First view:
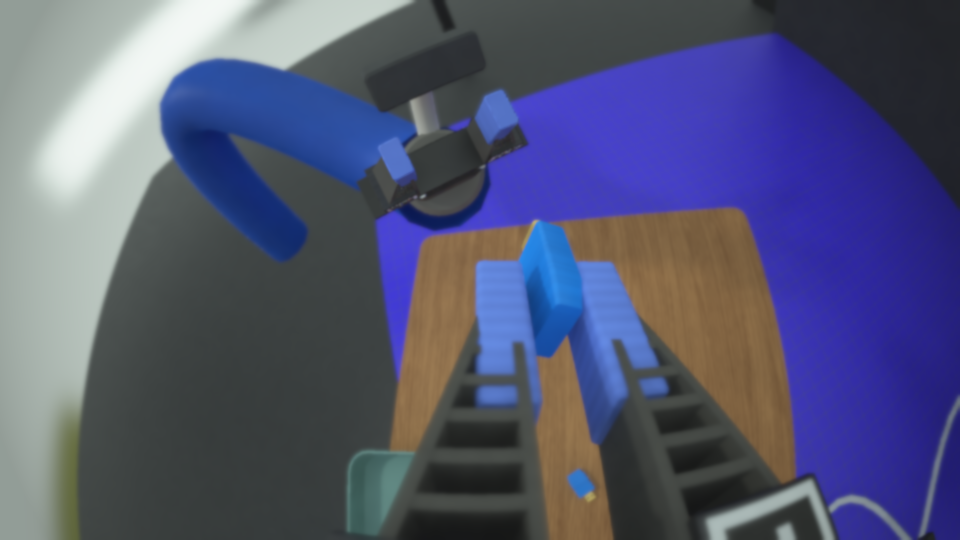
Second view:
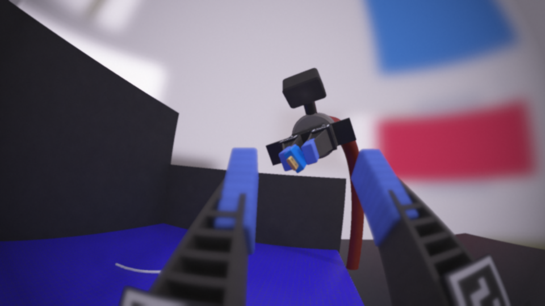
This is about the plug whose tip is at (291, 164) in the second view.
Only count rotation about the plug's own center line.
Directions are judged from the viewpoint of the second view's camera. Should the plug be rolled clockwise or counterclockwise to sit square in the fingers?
clockwise

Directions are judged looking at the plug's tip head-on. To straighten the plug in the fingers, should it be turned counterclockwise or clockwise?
clockwise

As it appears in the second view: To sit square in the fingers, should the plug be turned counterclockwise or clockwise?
clockwise
